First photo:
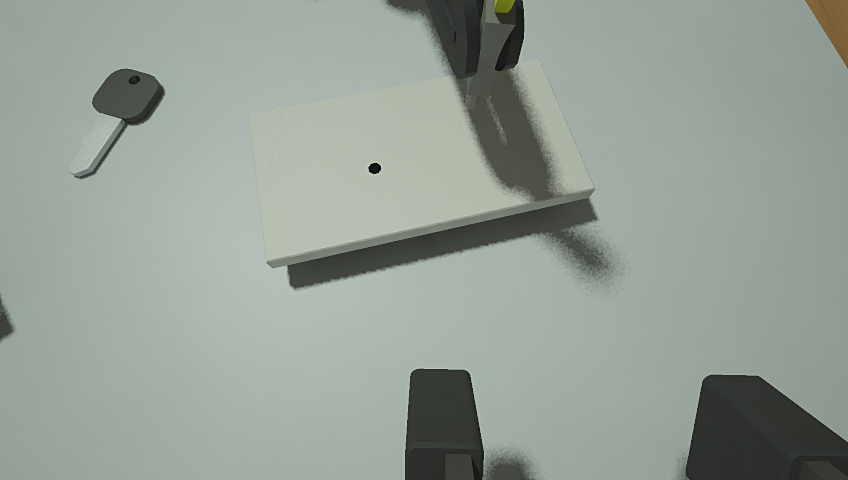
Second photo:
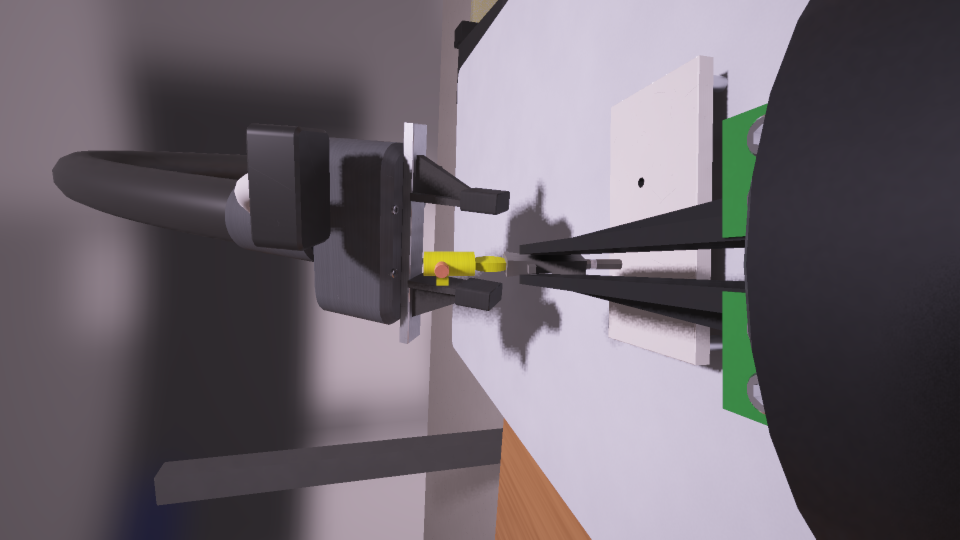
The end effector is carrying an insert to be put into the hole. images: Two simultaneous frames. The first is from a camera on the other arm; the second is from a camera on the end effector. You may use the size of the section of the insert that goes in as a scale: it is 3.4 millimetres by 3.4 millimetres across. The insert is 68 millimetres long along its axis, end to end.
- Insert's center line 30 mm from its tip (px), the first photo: (490, 34)
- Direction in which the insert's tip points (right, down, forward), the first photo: [-0.04, 0.20, 0.98]

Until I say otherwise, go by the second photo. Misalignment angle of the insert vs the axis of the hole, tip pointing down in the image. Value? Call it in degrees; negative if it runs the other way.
-1

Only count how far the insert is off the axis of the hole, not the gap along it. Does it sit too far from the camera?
No.
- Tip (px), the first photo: (470, 103)
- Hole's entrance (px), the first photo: (374, 168)
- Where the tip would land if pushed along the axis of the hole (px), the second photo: (651, 264)
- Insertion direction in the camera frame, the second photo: [0.96, 0.00, 0.27]
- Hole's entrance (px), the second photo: (641, 182)
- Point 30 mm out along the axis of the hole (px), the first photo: (361, 102)

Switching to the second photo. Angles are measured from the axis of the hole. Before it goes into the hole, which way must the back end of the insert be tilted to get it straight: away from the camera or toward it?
The back end must be tilted 10° toward the camera.

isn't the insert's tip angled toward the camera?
yes
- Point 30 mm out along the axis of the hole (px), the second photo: (566, 178)
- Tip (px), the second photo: (620, 264)
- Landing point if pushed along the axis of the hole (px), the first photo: (466, 130)

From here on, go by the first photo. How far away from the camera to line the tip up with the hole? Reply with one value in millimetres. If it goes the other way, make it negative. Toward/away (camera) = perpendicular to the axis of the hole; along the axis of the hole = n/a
-13

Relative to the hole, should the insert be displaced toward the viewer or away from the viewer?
Toward the viewer
